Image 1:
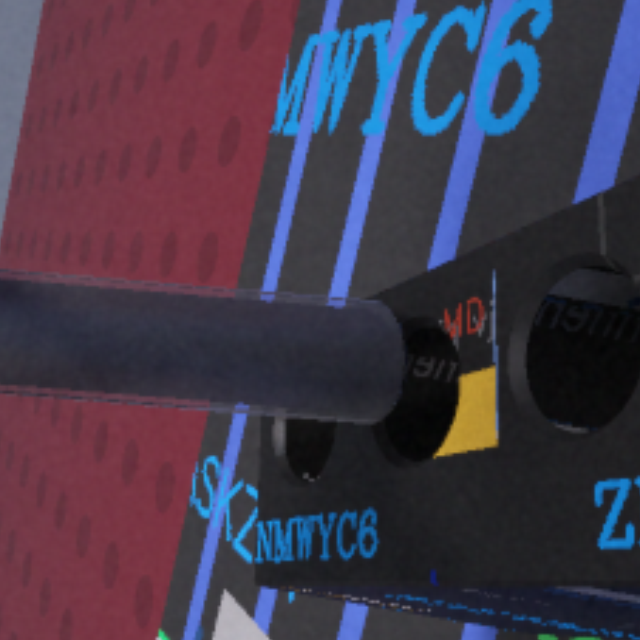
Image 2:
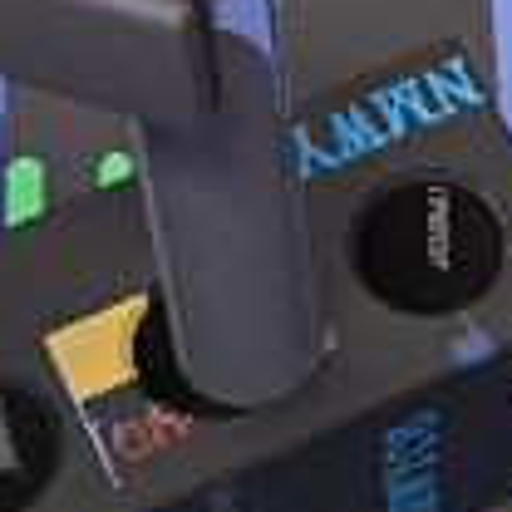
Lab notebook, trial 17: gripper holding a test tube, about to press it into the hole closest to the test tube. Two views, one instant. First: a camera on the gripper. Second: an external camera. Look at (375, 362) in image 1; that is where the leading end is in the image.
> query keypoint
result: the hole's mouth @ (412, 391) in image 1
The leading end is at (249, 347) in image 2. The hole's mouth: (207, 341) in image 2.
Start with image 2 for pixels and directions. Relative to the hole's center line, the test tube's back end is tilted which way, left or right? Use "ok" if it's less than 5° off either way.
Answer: ok
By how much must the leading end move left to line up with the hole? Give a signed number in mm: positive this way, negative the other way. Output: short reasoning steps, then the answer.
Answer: Leading end at (249, 347), hole at (207, 341)
Gap along the axis ≈ 3.1 mm
Pushed straight in, it lands at (251, 358)
Its miss has a component of 40.5 px right
Scale that way ≈ 8.18 px/mm
Offset = 40.5 / 8.18 = 5.0 mm
Final answer: 5.0
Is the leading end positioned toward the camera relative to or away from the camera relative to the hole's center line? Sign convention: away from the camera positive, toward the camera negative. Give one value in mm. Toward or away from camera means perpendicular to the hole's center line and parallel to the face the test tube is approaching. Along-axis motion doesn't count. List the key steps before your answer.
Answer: Image 2: leading end at (249, 347), hole at (207, 341)
Image 1: leading end at (375, 362), hole at (412, 391)
Let g be the gap along the axis, d the offset away from image 2's camera, and s the offset to the right in image 2
s ≈ 4.9 mm
In image 2 it looks -1.4 mm out along the axis: 0.44 g + 0.9 d - 0.01 s = -1.4
In image 1 it looks 5.1 mm out along the axis: 0.87 g + 0.02 d + 0.5 s = 5.1
Solving: g = 3.1 mm, d = -3.0 mm
Final answer: -3.0
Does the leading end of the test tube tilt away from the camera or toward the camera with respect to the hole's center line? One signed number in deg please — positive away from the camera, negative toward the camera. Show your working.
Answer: Leading end at (249, 347)
30 mm back along its center line: (226, 213)
If it were straight, that would be at (235, 232)
The difference has a component of 20.8 px away from the camera
At about 7.69 px/mm, that's 20.8 / 7.69 = 2.7 mm
Its back end leans asin(2.7 / 30) = 5° that way, so its leading end points toward the camera
Final answer: -5
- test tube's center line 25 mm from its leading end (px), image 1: (204, 348)
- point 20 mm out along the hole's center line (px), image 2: (196, 267)
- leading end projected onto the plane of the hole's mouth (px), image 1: (396, 366)
